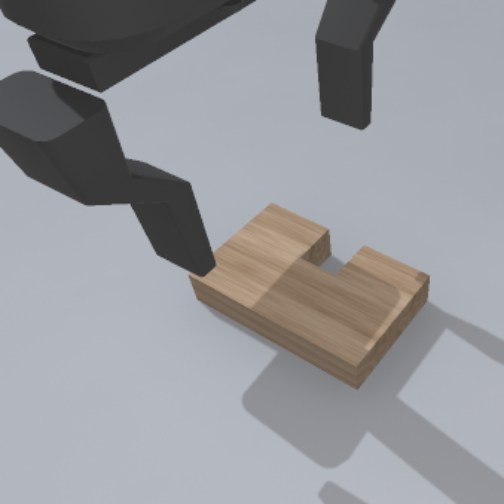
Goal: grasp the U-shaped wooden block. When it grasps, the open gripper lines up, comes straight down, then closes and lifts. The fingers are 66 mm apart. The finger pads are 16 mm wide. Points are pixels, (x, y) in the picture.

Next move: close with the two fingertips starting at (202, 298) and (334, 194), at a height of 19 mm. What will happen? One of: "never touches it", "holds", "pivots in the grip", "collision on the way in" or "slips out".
never touches it
